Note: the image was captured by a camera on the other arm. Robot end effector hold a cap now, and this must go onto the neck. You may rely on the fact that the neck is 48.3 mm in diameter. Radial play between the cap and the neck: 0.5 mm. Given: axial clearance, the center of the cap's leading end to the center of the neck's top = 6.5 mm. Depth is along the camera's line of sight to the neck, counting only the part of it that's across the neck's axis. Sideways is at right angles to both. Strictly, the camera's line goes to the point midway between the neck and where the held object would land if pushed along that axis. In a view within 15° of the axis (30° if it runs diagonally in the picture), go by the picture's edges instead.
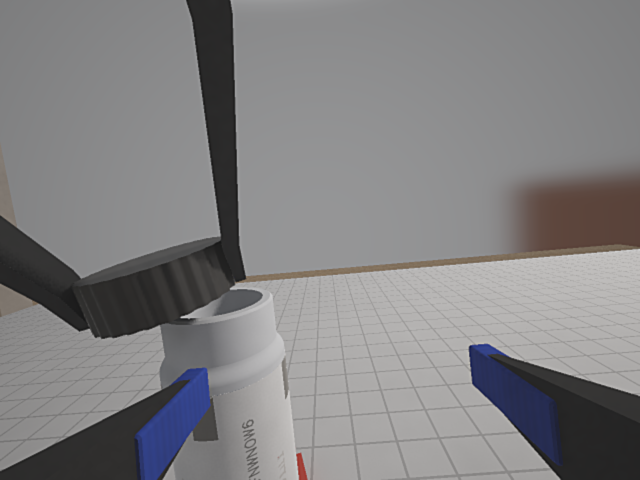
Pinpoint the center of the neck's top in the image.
[218, 301]

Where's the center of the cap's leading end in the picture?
[171, 301]

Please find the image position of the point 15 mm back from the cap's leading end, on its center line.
[157, 265]

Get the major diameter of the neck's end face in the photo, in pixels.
110 px

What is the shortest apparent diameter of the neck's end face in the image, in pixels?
28 px

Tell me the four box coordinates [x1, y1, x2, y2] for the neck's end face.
[161, 287, 270, 321]

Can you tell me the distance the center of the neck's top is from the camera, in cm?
14.6 cm

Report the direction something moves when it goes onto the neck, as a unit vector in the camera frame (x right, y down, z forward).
[0.09, 0.99, 0.11]

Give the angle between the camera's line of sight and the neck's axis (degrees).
75°

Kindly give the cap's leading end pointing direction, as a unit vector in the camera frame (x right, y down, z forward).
[0.25, 0.95, 0.19]

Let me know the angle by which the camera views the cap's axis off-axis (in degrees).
77°

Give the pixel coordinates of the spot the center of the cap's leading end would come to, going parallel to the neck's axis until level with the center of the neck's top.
[173, 316]

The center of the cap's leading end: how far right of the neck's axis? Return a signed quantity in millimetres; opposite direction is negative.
-18.0

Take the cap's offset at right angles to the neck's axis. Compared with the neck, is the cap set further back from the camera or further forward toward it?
Further forward

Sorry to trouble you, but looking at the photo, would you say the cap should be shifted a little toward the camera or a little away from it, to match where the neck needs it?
away

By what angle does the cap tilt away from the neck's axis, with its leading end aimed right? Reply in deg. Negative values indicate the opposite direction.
11

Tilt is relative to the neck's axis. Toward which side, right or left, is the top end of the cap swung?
left
